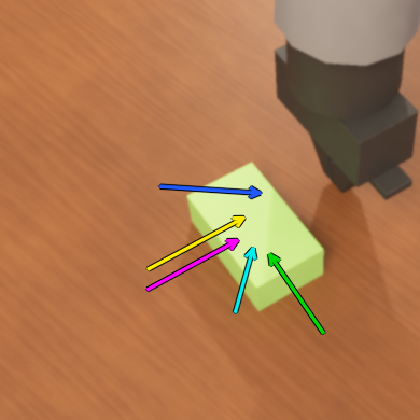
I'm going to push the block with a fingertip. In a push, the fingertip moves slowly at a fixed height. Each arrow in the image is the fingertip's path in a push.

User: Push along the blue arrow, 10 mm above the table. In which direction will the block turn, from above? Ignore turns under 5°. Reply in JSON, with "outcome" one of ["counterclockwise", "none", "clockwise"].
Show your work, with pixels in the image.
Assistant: The push goes from (160, 186) to (259, 193).
In the image, it goes mostly right.
The center of mass is at (255, 234).
The push's line passes above the center of mass.
Pushing right, above the center of mass, turns it clockwise.
Answer: {"outcome": "clockwise"}
